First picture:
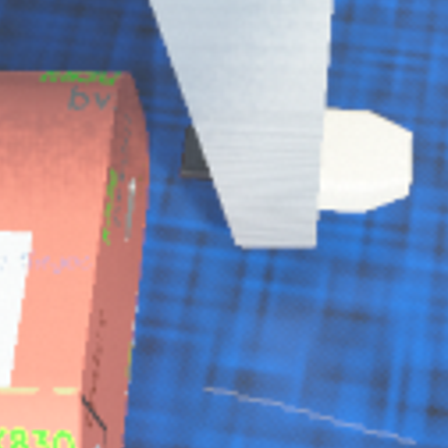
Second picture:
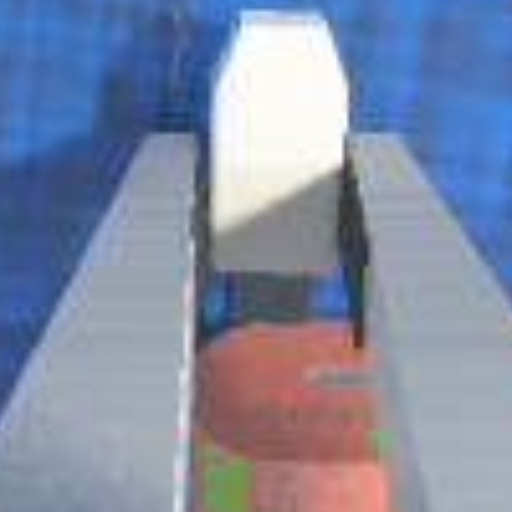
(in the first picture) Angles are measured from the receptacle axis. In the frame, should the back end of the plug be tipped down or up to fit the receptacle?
up
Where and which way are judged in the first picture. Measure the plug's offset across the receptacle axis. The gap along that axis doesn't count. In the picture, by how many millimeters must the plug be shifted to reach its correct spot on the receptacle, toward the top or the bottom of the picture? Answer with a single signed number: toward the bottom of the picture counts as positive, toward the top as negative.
+8 mm
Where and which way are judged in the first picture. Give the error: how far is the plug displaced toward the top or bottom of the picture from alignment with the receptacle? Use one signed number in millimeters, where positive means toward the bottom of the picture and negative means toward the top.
-8 mm
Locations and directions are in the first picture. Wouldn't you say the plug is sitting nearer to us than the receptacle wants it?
No
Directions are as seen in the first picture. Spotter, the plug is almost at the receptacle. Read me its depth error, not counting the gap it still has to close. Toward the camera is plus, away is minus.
-4 mm
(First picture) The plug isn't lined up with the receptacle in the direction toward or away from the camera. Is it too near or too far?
Too far
